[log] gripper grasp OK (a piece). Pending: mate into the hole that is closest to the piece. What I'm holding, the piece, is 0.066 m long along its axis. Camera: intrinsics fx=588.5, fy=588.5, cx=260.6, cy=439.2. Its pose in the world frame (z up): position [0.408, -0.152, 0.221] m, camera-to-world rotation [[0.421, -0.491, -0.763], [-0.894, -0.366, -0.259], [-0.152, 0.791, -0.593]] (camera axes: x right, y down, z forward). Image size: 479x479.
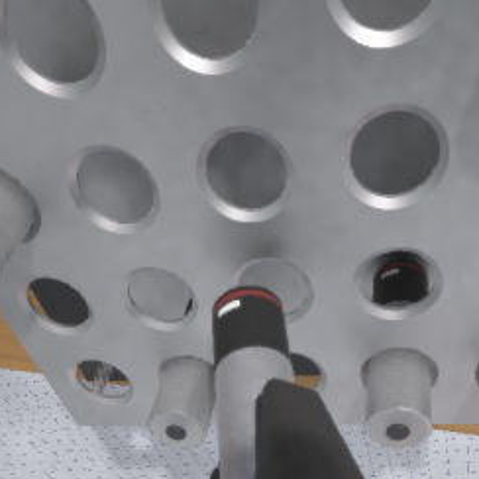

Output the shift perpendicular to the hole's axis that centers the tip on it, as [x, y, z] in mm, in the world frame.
[0.2, -5.1, 0.0]

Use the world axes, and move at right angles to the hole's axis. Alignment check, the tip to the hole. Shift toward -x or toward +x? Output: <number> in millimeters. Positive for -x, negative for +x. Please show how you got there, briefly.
Move to the right ≈ 5.0 mm, along [0.26, -0.97, 0.00]
Move away from the viewer ≈ 1.2 mm, along [-0.97, -0.26, 0.00]
x: 5.0 × 0.26 + 1.2 × -0.97 = 0.1 mm
=> -0.1

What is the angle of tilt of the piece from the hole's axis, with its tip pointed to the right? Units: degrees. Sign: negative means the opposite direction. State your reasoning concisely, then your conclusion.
Tip at (247, 313)
20 mm back along its center line: (253, 370)
If it were straight, that would be at (233, 369)
The difference has a component of 19.9 px to the right
At about 4.27 px/mm, that's 19.9 / 4.27 = 4.7 mm
Its back end leans asin(4.7 / 20) = 14° that way, so its tip points to the left
=> -14

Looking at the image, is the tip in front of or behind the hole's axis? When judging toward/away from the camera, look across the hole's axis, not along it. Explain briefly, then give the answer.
Tip at (247, 313), hole at (271, 293)
Gap along the axis ≈ 11.0 mm
Pushed straight in, it lands at (254, 285)
Its miss has a component of 3.4 px toward the viewer
Scale that way ≈ 2.98 px/mm
Offset = 3.4 / 2.98 = 1.1 mm
=> In front

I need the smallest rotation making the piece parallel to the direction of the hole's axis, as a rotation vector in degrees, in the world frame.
[-13, -5, 0]
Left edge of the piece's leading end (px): (211, 309)
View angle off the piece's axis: 42 degrees
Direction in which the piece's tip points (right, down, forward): [-0.08, -0.81, 0.59]
